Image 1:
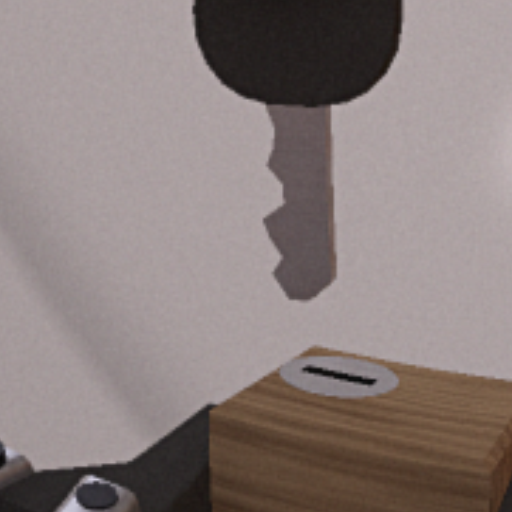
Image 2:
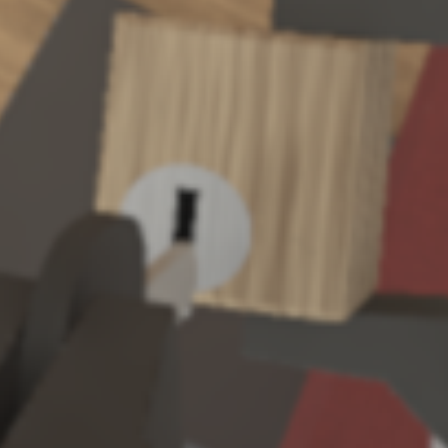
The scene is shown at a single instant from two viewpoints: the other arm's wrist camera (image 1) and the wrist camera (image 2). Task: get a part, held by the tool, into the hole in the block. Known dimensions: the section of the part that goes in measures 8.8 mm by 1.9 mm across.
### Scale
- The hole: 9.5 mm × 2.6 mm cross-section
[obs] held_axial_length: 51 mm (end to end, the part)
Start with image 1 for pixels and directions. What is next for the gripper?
Tilt the part's back end 5° right, pivoting on its tip. Move the part 4.7 mm right and 1.8 mm farther from the camera. Then slide it straight in.
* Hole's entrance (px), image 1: [338, 376]
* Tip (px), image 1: [301, 298]
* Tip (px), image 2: [188, 277]
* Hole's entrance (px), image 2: [184, 228]
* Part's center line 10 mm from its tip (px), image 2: [165, 298]
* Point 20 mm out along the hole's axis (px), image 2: [132, 249]
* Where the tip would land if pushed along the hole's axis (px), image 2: [212, 264]
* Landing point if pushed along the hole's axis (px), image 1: [300, 377]
